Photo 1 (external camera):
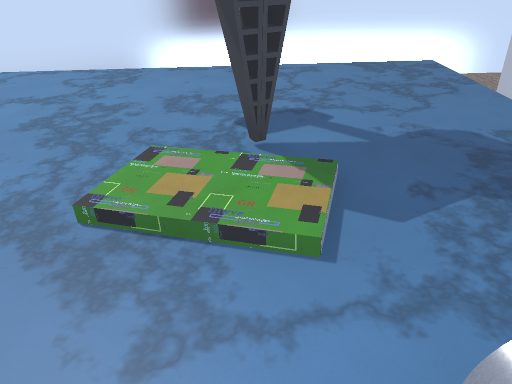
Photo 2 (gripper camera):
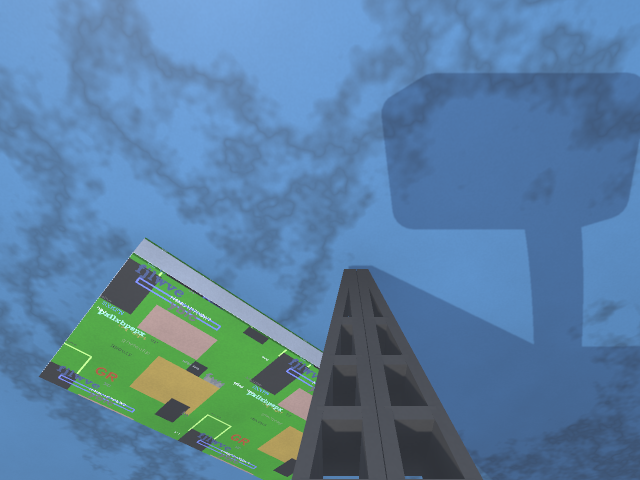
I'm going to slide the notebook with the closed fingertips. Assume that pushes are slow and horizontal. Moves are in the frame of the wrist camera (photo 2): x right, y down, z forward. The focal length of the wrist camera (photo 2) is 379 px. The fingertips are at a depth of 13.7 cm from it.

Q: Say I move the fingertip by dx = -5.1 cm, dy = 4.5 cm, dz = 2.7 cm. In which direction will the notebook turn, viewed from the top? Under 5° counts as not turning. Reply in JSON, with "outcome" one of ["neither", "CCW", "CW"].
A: {"outcome": "neither"}
